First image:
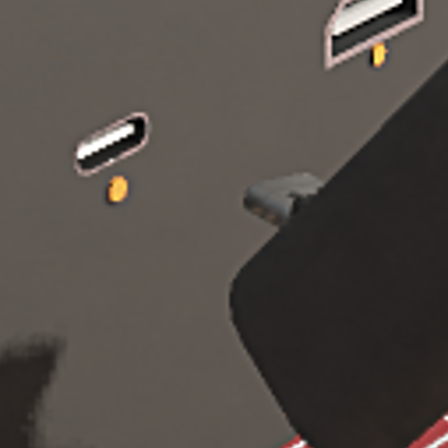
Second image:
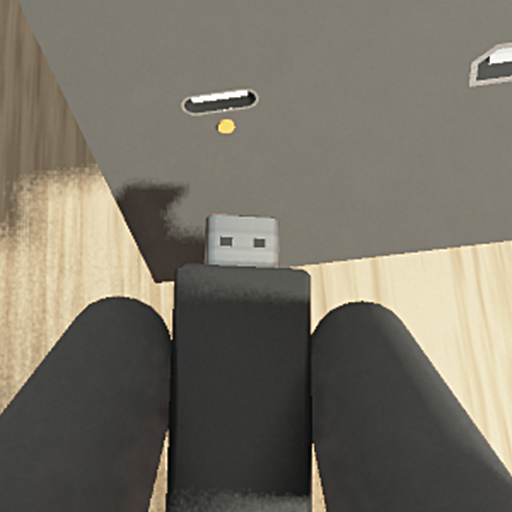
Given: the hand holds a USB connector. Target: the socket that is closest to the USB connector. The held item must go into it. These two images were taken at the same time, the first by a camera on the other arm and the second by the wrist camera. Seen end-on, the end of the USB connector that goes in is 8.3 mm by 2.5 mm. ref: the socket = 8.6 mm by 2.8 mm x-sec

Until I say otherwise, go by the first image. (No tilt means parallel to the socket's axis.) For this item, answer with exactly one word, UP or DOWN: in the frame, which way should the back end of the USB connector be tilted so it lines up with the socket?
UP
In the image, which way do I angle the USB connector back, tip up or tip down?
Tip down
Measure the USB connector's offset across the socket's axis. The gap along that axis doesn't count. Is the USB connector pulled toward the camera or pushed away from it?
pushed
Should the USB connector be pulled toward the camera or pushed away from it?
pulled
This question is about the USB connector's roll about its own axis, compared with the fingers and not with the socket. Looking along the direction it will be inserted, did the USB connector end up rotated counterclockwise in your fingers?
No
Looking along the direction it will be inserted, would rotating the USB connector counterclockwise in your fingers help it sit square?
Yes
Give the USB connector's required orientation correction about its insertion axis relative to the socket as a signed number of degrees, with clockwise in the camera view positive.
-12.6°
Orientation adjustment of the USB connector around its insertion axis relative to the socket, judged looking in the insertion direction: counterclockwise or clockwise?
counterclockwise
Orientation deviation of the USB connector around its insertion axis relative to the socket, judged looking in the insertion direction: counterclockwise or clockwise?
clockwise
